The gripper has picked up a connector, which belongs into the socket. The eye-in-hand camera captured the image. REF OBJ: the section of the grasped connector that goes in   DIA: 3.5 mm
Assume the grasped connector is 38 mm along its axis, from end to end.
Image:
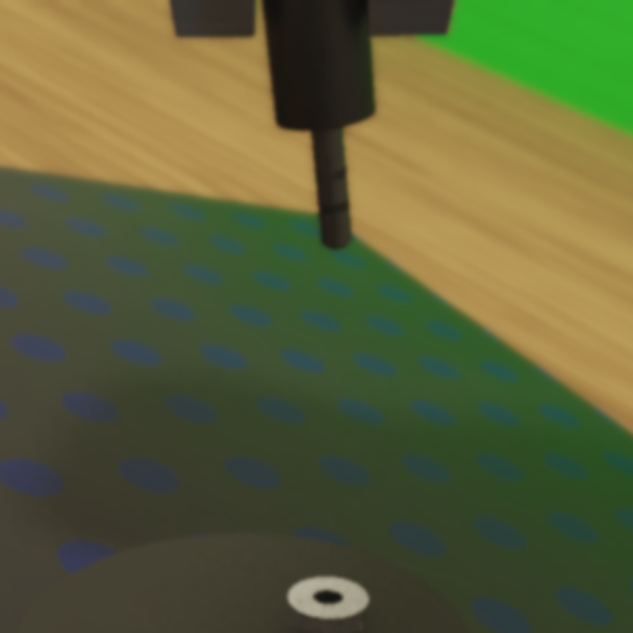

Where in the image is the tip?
(337, 245)
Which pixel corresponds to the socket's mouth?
(328, 597)
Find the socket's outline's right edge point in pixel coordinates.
(343, 598)
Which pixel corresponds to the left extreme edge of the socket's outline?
(312, 596)
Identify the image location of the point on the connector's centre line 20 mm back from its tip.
(320, 55)
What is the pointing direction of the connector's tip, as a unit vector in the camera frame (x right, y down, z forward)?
[0.14, 0.83, 0.54]
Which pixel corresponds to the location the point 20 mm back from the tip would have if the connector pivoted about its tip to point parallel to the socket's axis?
(343, 49)
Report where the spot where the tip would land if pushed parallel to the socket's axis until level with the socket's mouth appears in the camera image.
(326, 587)
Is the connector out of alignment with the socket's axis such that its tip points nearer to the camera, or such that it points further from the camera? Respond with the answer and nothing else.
further
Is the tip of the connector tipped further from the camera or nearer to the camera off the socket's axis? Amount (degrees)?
further, 8°
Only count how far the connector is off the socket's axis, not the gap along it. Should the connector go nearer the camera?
Yes
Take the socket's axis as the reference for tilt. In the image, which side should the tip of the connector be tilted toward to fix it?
Left
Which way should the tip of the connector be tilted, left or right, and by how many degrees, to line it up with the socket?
Left, 7 degrees
